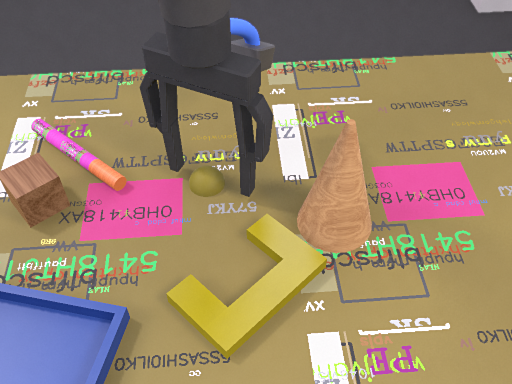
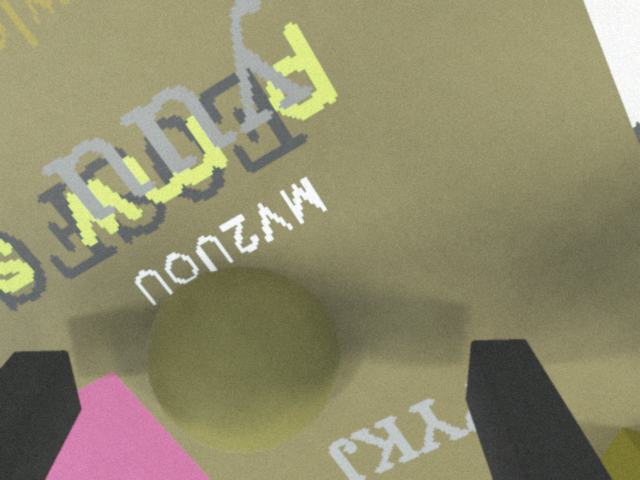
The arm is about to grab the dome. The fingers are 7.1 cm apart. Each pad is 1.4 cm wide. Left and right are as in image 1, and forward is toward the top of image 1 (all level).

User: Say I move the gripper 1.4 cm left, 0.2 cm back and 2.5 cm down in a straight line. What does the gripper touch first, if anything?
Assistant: The table
